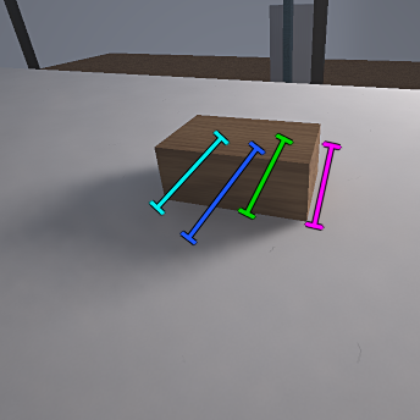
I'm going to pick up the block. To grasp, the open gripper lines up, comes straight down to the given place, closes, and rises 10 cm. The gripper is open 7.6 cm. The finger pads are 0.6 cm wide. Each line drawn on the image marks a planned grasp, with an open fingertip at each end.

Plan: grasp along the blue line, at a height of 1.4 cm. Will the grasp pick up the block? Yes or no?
No
